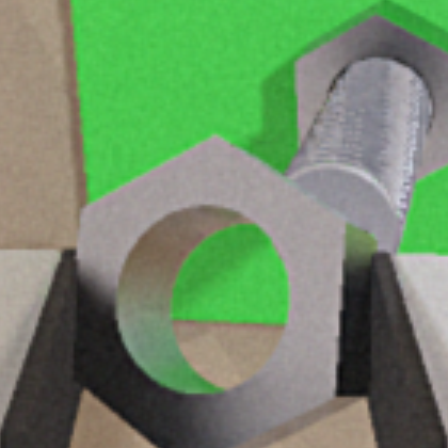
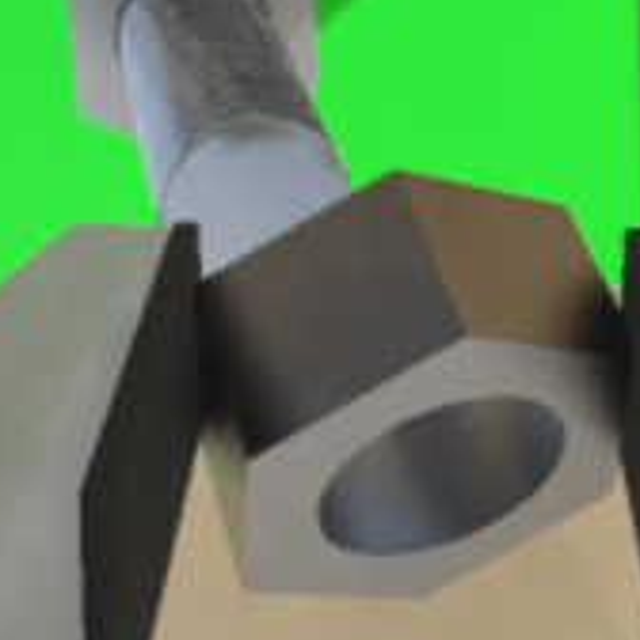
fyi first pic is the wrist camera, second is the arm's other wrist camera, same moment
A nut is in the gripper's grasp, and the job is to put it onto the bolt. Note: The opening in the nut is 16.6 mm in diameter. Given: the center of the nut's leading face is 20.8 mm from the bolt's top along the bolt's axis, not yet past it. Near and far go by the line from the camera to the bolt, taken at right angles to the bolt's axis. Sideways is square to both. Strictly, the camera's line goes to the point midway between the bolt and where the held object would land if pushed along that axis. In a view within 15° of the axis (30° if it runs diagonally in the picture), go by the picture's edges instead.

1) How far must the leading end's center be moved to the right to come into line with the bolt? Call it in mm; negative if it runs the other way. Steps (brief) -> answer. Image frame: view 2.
Leading end at (377, 309), bolt at (257, 211)
Gap along the axis ≈ 20.8 mm
Pushed straight on, it lands at (326, 197)
Its miss has a component of 68.5 px to the right
Scale that way ≈ 12.76 px/mm
Offset = 68.5 / 12.76 = 5.4 mm
Final answer: -5.4

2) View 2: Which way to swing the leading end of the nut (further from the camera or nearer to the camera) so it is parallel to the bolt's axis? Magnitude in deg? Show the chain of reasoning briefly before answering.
If it were straight, the nut would be seen about 27° from end-on
It's seen about 56° from end-on
Its rear end leans 56 - 27 = 29° further from the camera, so its leading end points nearer to the camera
Final answer: 29 degrees further
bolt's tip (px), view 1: (333, 228)
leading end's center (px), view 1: (248, 306)
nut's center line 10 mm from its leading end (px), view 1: (214, 300)
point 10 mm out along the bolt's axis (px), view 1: (319, 262)
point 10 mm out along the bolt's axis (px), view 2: (275, 261)
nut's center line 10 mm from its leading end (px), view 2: (425, 431)
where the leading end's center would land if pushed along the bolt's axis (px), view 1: (286, 229)

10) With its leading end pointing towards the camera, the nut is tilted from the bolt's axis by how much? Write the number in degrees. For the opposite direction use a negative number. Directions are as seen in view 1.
-23
